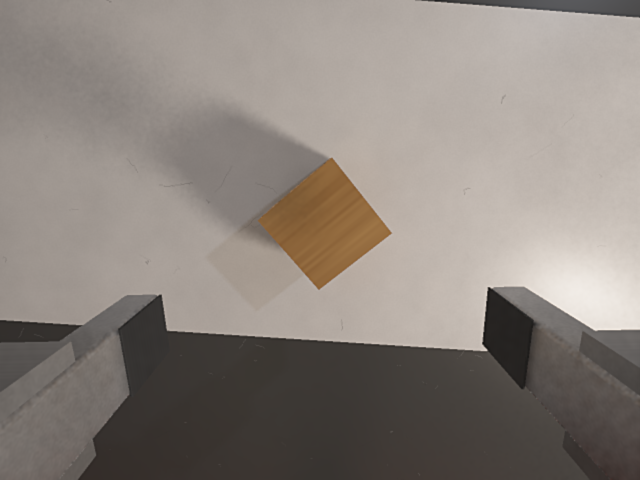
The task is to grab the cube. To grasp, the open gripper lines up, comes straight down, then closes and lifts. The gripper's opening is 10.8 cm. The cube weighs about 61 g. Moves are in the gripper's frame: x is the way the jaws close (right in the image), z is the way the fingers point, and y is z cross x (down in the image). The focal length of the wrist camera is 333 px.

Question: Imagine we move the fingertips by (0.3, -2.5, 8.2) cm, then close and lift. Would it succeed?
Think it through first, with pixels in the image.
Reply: Open fingertips: (231, 212) and (424, 207)
Their height above the table: 2.1 cm
Way in: clear.
The fingers overlap it by 2.5 cm from their tips.
Width at the pads: 6.5 cm
Once gripped, the pads press on it head-on.
Weight: about 61 g
Center of mass: (324, 218), 0.4 cm horizontally from the middle of where it's gripped
The pads can hold that.
Answer: Yes

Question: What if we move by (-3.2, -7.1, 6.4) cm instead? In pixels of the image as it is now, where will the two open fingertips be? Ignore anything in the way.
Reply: (139, 125) and (365, 119)

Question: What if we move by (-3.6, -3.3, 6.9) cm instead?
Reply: (148, 204) and (356, 199)
